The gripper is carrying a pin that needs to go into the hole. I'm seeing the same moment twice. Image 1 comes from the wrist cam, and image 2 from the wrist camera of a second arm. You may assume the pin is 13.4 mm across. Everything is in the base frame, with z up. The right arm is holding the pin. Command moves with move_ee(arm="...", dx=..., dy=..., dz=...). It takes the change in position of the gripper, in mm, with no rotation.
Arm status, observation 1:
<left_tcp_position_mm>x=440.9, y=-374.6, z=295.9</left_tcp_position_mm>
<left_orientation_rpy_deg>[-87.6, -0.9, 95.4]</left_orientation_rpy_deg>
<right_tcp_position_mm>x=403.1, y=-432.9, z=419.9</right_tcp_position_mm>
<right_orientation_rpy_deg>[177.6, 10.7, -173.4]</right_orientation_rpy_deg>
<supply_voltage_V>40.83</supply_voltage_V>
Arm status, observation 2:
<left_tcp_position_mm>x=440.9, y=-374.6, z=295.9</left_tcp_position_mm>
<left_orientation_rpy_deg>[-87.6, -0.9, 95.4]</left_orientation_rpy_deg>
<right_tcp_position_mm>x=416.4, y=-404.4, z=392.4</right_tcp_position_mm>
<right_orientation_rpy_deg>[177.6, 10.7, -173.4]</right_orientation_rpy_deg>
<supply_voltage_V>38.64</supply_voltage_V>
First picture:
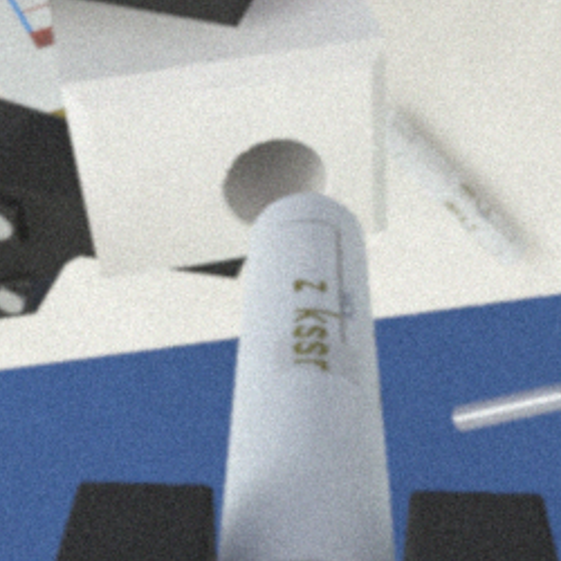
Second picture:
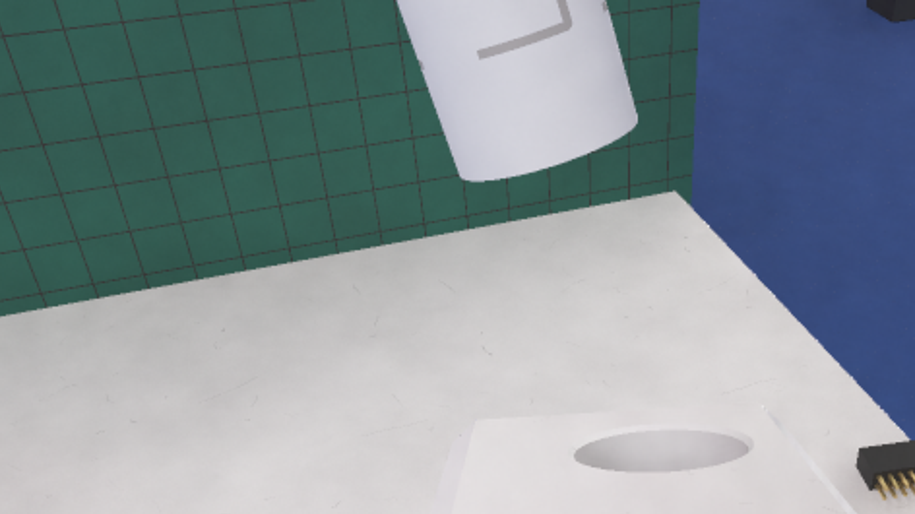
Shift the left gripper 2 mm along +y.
move_ee(arm="left", dx=0.0, dy=2.0, dz=0.0)
